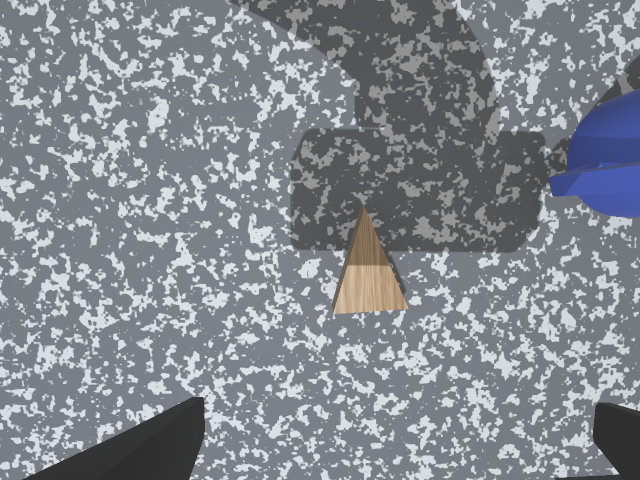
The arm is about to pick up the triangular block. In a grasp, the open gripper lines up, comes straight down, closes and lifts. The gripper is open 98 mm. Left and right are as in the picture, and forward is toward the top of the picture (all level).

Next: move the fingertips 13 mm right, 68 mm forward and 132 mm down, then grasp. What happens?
The fingers miss it, and close on air.

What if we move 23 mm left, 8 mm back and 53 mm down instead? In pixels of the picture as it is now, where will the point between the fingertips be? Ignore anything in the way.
(313, 353)
